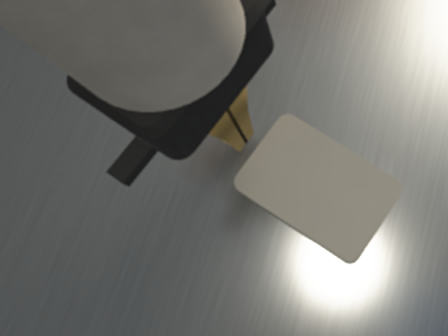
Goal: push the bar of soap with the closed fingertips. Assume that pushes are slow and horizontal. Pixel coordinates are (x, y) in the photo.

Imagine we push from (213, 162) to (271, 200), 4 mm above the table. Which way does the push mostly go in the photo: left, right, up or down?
right

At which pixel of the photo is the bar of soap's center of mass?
(319, 189)

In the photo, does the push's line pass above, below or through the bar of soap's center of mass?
Below it

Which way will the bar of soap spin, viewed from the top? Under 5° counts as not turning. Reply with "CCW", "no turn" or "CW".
CCW
